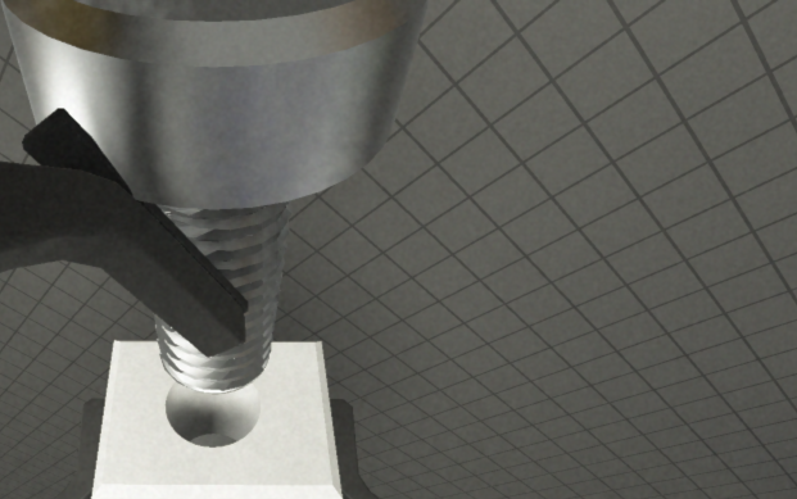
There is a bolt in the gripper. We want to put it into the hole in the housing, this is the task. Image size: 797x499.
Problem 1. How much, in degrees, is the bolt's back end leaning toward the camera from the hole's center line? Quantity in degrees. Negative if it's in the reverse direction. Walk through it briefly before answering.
Tip at (215, 350)
50 mm back along its center line: (215, 45)
If it were straight, that would be at (215, 45)
The difference has a component of 0.0 px toward the camera
At about 4.78 px/mm, that's 0.0 / 4.78 = 0.0 mm
Its back end leans asin(0.0 / 50) = 0° that way
=> 0
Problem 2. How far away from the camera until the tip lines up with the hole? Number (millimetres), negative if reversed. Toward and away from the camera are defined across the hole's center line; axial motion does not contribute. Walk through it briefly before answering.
Tip at (215, 350), hole at (212, 404)
Gap along the axis ≈ 21.6 mm
Pushed straight in, it lands at (215, 412)
Its miss has a component of 8.2 px toward the camera
Scale that way ≈ 4.05 px/mm
Offset = 8.2 / 4.05 = 2.0 mm
=> 2.0
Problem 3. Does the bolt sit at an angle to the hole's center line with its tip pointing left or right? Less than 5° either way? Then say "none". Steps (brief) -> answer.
Tip at (215, 350)
50 mm back along its center line: (215, 45)
If it were straight, that would be at (215, 45)
The difference has a component of 0.0 px left
At about 10.02 px/mm, that's 0.0 / 10.02 = 0.0 mm
Its back end leans asin(0.0 / 50) = 0° that way
=> none
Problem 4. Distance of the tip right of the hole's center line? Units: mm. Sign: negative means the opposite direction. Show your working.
Tip at (215, 350), hole at (212, 404)
Gap along the axis ≈ 21.6 mm
Pushed straight in, it lands at (215, 412)
Its miss has a component of 2.5 px right
Scale that way ≈ 4.73 px/mm
Offset = 2.5 / 4.73 = 0.5 mm
=> 0.5
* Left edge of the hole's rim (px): (165, 404)
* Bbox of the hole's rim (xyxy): [165, 366, 260, 447]
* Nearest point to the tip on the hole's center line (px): (212, 341)
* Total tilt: 0°
